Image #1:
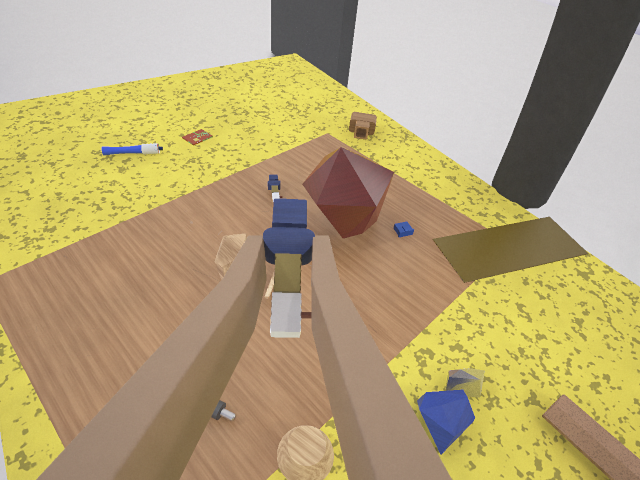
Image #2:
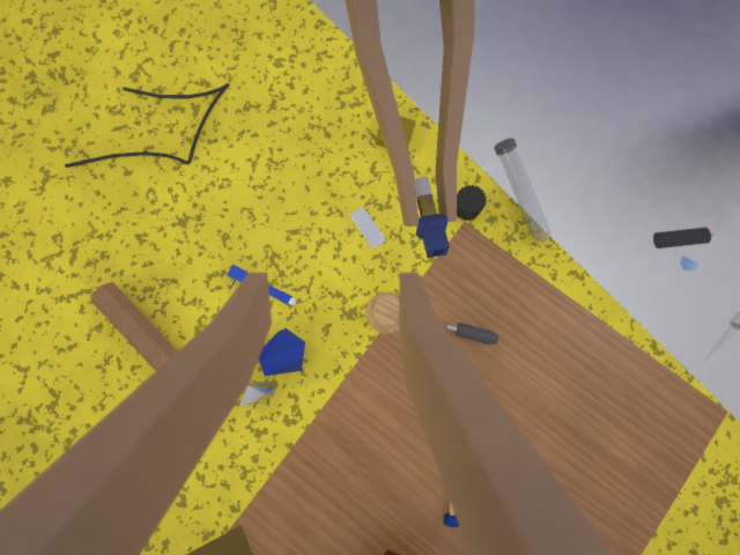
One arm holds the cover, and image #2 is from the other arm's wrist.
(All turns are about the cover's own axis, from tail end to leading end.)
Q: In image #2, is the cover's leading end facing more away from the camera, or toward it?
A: toward

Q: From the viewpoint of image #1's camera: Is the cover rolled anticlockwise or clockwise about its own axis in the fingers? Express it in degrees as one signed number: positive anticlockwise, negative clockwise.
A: -5
